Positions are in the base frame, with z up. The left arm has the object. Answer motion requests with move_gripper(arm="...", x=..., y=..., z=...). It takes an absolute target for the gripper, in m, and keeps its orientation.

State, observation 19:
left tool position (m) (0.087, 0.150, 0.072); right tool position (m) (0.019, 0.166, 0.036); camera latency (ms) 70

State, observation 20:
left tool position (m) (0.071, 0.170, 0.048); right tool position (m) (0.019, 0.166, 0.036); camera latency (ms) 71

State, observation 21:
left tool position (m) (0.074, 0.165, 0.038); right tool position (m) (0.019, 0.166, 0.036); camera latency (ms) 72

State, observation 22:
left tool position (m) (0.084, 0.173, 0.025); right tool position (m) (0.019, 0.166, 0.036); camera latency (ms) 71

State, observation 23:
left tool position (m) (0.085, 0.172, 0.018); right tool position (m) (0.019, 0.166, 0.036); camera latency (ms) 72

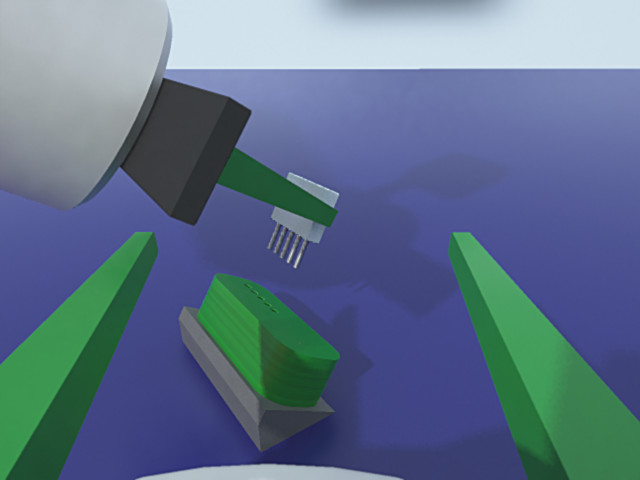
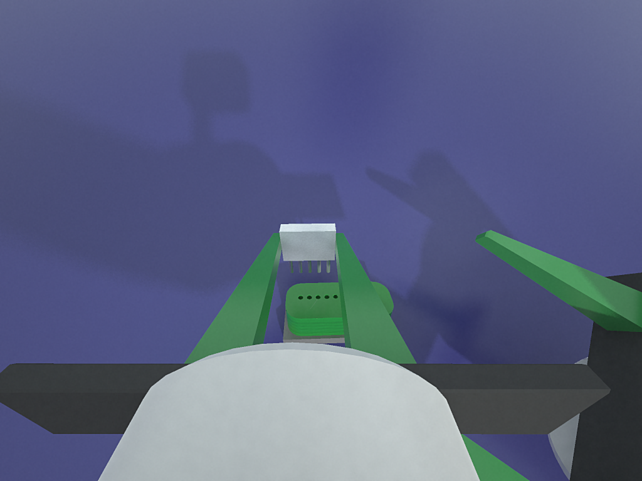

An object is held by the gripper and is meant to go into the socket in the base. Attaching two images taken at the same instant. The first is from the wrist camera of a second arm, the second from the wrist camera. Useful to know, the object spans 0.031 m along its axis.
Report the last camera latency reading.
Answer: 72 ms

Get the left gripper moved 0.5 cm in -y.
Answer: move_gripper(arm="left", x=0.085, y=0.167, z=0.018)
